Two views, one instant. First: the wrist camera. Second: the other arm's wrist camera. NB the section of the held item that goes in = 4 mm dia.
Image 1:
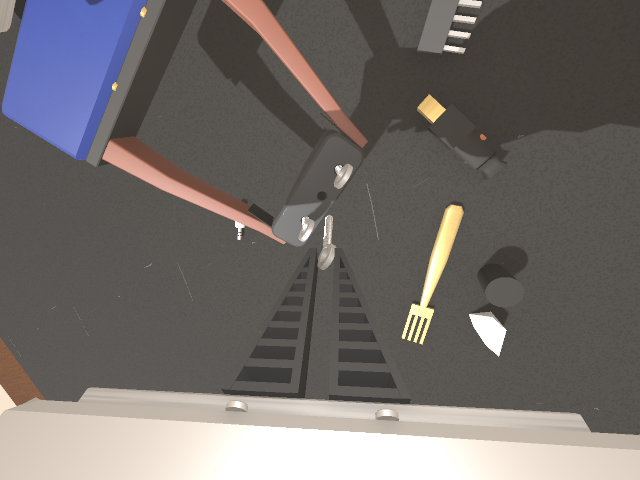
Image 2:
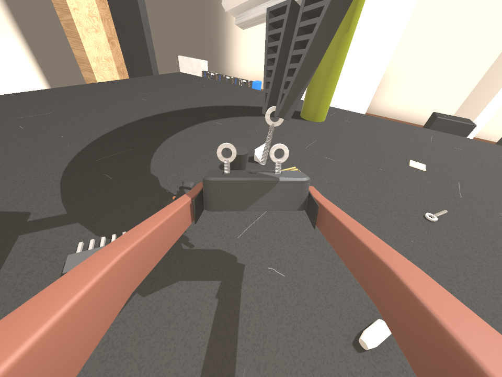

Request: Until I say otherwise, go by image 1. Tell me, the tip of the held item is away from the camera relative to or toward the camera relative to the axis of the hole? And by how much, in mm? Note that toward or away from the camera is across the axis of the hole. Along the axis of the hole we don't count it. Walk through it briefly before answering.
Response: Image 1: tip at (329, 217), hole at (322, 196)
Image 2: tip at (262, 164), hole at (252, 172)
Let g be the gap along the axis, d the offset away from image 1's camera, and s the offset to the right in image 1
s ≈ 1.3 mm
In image 1 it looks 11.9 mm out along the axis: 0.32 g + 0.95 d - 0.01 s = 11.9
In image 2 it looks 5.7 mm out along the axis: 0.97 g + 0.17 d + 0.15 s = 5.7
Solving: g = 3.7 mm, d = 11.3 mm
So: 11.3 mm away
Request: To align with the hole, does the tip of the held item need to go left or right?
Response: Left
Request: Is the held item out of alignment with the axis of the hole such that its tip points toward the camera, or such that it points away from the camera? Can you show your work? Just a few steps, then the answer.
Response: If it were straight, the held item would be seen about 24° from end-on
It's seen about 33° from end-on
Its tail end leans 33 - 24 = 9° away from the camera, so its tip points toward the camera
So: Toward
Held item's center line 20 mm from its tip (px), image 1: (327, 240)
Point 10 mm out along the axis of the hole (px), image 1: (323, 202)
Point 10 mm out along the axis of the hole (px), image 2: (253, 156)
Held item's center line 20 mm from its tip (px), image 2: (270, 134)
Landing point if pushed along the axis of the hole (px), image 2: (262, 169)
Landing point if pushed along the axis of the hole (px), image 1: (328, 215)
